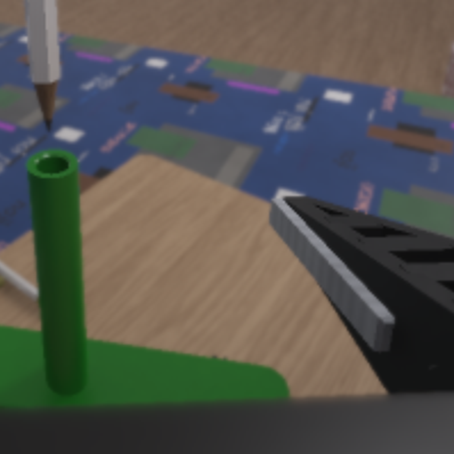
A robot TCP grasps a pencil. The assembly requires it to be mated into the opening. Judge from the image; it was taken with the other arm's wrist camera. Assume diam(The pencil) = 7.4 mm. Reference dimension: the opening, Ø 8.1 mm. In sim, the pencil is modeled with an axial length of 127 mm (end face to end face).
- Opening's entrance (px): (52, 163)
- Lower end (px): (49, 131)
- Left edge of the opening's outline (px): (36, 164)
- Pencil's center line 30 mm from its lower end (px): (40, 14)
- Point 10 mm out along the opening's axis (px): (49, 128)
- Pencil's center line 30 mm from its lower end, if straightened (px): (40, 14)
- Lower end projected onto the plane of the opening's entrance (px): (51, 161)
